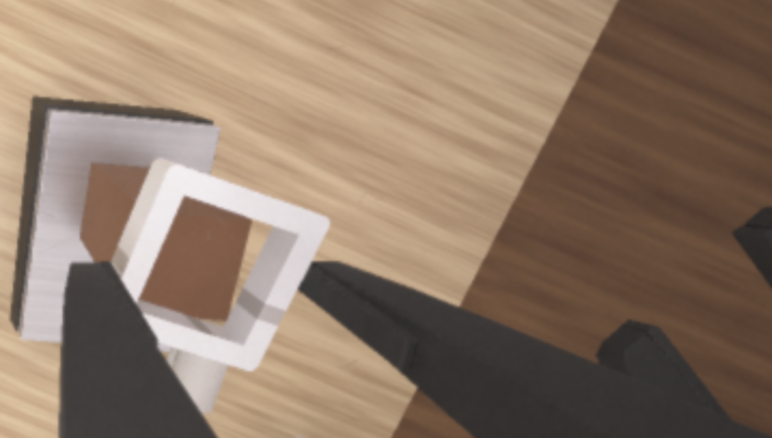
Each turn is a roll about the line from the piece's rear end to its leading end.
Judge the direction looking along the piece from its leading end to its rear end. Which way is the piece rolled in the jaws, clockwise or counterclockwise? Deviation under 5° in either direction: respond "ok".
counterclockwise
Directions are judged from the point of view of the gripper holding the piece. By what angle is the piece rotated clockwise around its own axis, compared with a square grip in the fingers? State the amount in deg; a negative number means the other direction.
18.9
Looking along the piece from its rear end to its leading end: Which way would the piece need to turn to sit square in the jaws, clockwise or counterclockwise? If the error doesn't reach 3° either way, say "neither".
counterclockwise
